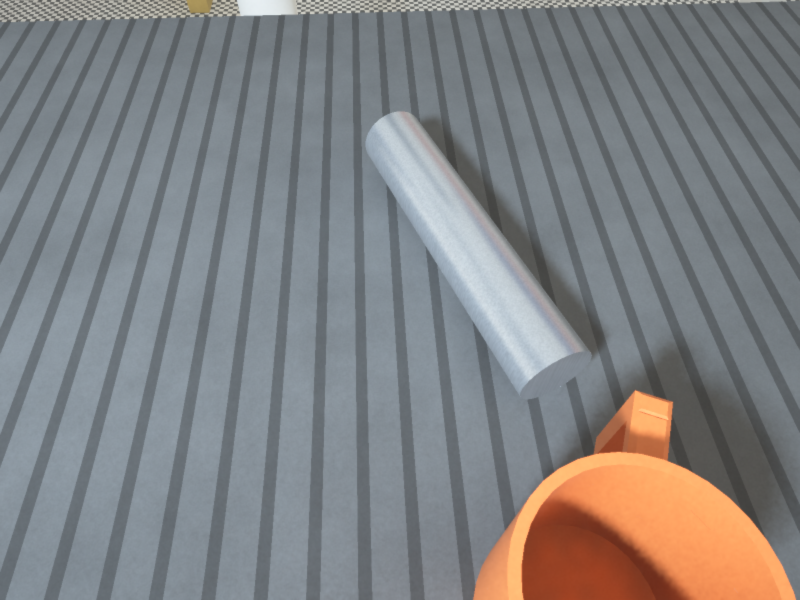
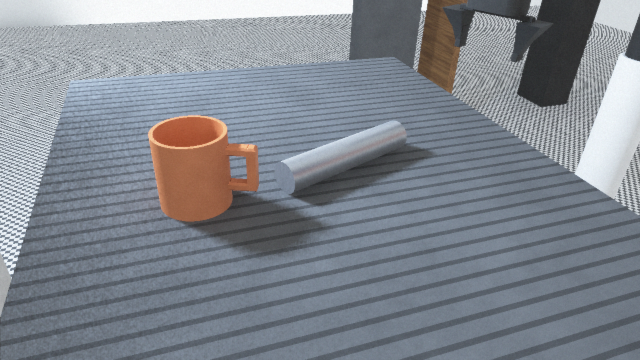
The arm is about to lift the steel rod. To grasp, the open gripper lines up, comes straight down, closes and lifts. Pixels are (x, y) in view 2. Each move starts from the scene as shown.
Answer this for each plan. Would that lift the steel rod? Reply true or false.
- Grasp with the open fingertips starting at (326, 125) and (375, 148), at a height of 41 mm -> false
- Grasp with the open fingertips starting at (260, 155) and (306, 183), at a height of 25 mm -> false
